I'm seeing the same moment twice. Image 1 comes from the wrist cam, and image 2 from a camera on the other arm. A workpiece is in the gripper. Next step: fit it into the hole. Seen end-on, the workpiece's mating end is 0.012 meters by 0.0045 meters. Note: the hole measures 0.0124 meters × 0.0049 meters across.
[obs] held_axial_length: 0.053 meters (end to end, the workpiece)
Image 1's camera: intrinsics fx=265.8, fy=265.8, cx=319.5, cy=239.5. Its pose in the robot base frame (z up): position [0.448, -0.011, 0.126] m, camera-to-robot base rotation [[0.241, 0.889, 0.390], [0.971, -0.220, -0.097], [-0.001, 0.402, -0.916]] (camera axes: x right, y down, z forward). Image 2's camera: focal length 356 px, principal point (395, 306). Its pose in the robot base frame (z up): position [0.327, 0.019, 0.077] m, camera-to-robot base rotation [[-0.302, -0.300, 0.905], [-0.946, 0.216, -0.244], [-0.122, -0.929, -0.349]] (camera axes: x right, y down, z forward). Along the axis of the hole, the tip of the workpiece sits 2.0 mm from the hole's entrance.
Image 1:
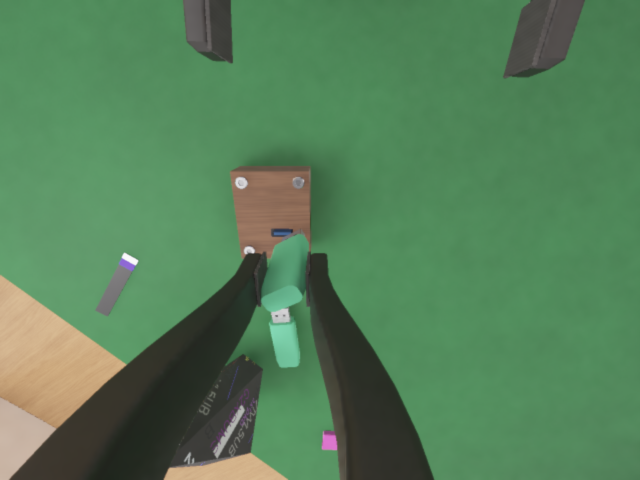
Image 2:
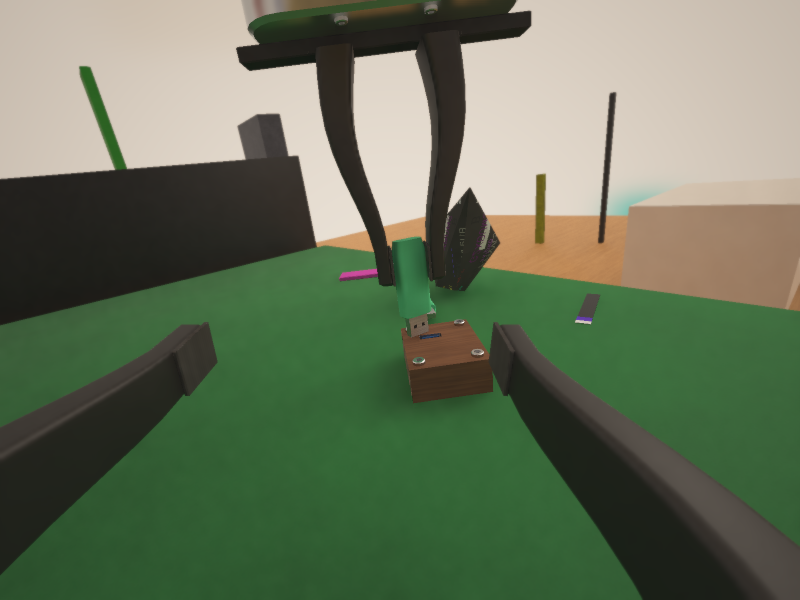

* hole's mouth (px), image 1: (282, 232)
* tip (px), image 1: (293, 236)
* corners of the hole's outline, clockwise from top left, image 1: (270, 228), (293, 228), (293, 236), (271, 236)
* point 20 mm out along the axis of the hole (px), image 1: (276, 248)
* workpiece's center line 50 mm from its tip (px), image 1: (282, 293)
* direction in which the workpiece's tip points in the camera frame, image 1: [-0.01, -0.45, 0.89]
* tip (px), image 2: (418, 333)
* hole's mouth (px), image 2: (430, 336)
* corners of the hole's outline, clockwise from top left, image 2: (418, 335), (440, 332), (442, 336), (420, 339)
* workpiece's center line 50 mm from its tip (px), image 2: (407, 245)
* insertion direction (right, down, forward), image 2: [0.12, 0.93, 0.35]
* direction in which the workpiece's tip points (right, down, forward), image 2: [0.13, 0.95, 0.30]
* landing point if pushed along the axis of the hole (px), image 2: (418, 336)
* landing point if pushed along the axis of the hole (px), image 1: (293, 234)
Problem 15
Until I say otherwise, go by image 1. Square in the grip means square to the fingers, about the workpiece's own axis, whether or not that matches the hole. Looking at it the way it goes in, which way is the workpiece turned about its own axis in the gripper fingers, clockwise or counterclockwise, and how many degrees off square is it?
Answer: 27.9° counterclockwise
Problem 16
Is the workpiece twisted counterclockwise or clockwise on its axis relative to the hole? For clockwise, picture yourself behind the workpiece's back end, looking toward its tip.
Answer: counterclockwise
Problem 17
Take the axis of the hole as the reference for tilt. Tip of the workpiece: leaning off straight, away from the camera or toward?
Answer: Toward
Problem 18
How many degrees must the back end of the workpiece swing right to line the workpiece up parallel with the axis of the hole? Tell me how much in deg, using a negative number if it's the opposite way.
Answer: -1.3
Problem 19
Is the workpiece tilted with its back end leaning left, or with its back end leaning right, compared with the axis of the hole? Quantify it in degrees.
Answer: right, 1.3°
